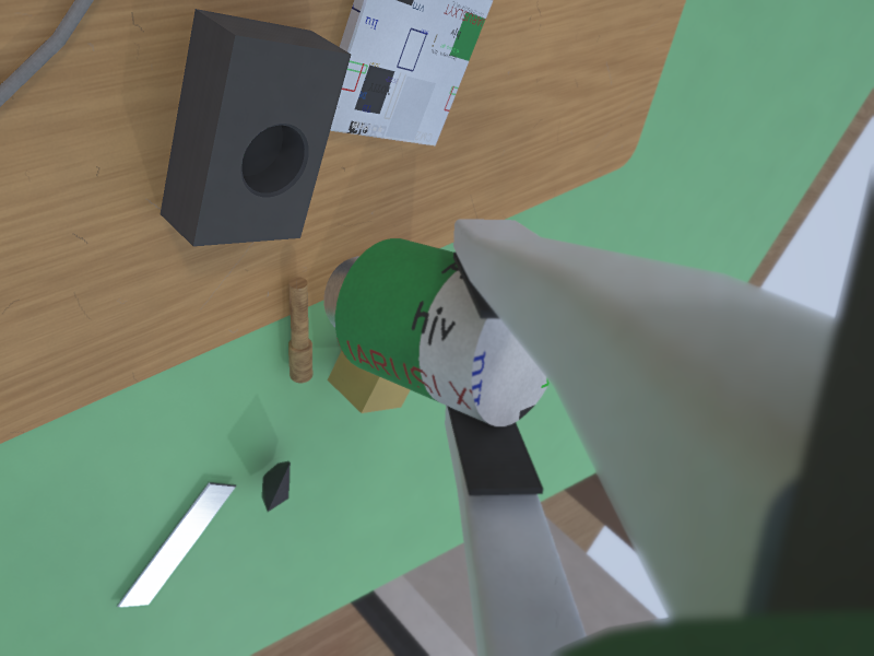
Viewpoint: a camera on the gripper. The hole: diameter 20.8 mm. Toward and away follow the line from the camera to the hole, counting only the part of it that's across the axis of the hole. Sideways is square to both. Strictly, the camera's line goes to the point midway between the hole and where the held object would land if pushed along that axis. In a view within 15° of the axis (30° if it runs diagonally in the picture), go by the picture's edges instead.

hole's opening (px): (275, 161)
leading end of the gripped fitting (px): (352, 293)
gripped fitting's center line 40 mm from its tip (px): (482, 338)
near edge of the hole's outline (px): (254, 142)
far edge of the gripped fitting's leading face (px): (373, 307)
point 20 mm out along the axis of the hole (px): (317, 193)
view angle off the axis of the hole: 43°
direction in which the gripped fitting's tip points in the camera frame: [-0.75, -0.26, 0.61]
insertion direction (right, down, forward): [-0.67, -0.55, 0.49]
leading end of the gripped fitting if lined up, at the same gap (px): (399, 257)
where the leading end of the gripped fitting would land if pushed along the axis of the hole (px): (232, 190)

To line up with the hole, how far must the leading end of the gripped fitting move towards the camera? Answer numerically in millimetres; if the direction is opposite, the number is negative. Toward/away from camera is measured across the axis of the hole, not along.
-5.6

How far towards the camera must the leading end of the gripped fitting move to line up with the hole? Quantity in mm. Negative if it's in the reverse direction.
-5.6

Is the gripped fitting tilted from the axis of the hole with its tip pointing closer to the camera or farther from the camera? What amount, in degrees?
farther, 10°

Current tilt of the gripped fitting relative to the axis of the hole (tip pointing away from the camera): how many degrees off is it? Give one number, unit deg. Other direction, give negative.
10
